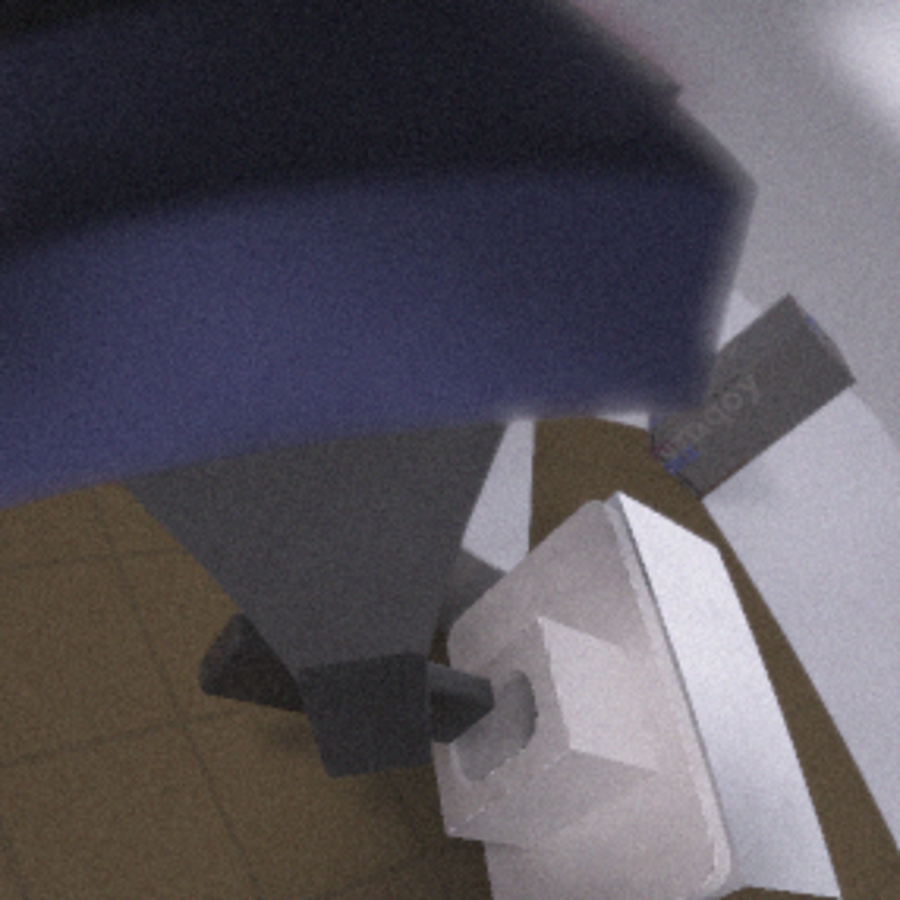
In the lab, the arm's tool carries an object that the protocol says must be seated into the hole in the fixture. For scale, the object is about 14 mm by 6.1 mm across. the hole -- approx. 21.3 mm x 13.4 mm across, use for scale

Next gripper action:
It's lined up and straight, so push it straight in.
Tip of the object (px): (471, 713)
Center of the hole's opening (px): (490, 728)
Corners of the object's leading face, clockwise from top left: (447, 719), (491, 683), (496, 706), (451, 741)
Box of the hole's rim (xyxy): [452, 676, 532, 779]
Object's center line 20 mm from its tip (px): (370, 688)
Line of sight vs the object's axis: 54°
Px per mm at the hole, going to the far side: 3.5
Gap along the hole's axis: 5.0 mm
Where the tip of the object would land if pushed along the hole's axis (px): (493, 719)
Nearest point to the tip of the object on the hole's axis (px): (467, 723)
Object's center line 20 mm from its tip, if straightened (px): (370, 688)
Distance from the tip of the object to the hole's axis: 1.8 mm
